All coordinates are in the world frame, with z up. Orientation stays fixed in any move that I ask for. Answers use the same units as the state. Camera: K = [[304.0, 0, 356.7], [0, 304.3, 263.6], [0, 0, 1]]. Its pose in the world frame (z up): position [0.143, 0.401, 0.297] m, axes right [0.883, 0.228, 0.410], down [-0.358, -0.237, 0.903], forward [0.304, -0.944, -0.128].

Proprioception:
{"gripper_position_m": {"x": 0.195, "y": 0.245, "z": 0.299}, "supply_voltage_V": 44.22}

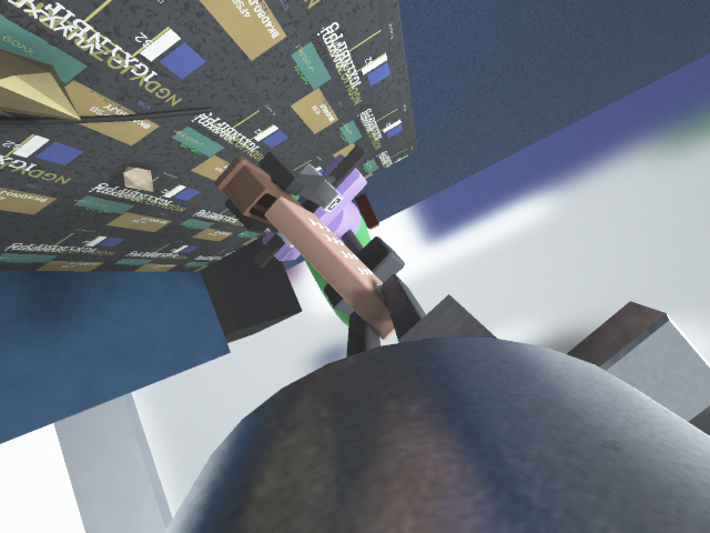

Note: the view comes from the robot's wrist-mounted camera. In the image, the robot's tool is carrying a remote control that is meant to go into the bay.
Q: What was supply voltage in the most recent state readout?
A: 44.22 V

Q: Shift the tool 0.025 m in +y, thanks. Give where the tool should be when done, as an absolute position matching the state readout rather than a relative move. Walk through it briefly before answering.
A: Now at {"x": 0.195, "y": 0.245, "z": 0.299}
Move by {"x": 0.000, "y": 0.025, "z": 0.000}
x: 0.195 + 0.000 = 0.195
y: 0.245 + 0.025 = 0.270
z: 0.299 + 0.000 = 0.299
Answer: {"x": 0.195, "y": 0.270, "z": 0.299}
